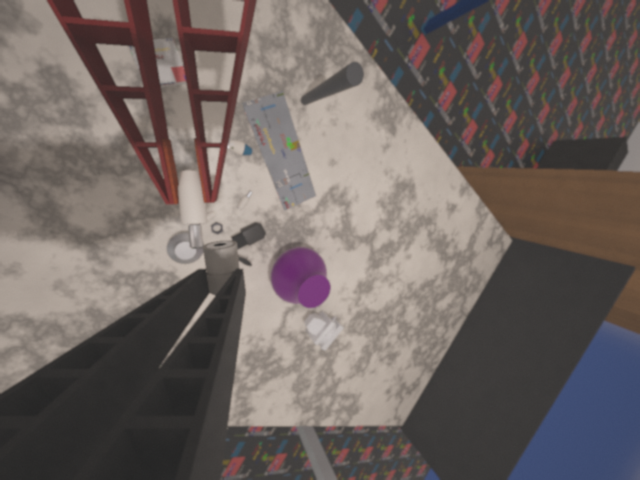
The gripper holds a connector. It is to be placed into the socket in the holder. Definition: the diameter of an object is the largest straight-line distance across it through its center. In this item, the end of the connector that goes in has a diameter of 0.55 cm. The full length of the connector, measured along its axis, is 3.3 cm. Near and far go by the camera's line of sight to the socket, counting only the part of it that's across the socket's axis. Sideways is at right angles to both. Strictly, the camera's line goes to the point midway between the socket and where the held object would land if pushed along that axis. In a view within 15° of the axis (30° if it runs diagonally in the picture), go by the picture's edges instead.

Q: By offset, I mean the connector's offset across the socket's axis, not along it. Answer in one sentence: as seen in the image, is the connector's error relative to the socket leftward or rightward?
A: Its error is leftward.
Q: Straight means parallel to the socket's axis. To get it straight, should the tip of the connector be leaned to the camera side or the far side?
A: Lean it 12.0° to the far side.
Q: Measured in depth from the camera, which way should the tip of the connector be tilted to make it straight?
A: Away from the camera
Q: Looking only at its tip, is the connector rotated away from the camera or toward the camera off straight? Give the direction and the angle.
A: Toward the camera, 12.0°
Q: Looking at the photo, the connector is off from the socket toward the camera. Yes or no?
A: Yes
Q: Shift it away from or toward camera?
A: Away
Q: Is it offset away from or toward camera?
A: Toward
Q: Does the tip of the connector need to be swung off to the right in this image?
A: Yes.
